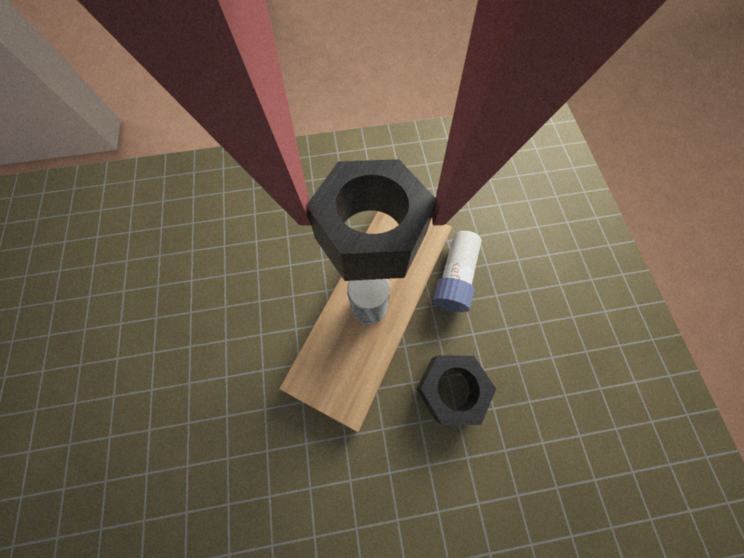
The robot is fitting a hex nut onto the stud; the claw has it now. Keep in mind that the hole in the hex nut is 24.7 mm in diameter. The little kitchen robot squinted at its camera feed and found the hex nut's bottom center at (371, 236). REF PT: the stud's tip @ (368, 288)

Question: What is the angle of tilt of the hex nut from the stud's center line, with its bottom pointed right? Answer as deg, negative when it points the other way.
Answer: -1

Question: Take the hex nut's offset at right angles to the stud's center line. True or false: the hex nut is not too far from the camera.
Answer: False

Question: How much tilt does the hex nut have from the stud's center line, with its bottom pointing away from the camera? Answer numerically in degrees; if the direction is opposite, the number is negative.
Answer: -6

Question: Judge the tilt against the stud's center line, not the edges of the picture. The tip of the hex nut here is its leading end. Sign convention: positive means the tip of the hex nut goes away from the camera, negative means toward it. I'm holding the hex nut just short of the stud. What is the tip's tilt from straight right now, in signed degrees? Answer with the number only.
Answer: -6

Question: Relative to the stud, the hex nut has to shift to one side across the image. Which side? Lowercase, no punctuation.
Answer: left

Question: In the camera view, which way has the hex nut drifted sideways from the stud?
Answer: To the right

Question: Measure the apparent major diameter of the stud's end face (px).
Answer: 41

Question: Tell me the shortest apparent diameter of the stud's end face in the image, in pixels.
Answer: 39

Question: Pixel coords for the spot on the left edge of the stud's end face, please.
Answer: (348, 288)

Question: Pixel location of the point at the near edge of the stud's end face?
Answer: (369, 308)

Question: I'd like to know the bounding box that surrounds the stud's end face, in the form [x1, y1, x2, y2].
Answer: [348, 269, 389, 308]

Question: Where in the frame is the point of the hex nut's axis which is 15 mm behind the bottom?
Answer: (372, 212)

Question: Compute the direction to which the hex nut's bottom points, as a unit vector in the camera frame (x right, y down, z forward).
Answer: [-0.02, 0.42, 0.91]

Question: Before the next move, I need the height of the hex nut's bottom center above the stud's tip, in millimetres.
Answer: 47.2

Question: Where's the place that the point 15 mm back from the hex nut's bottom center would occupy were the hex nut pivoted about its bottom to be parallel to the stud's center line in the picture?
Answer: (371, 216)
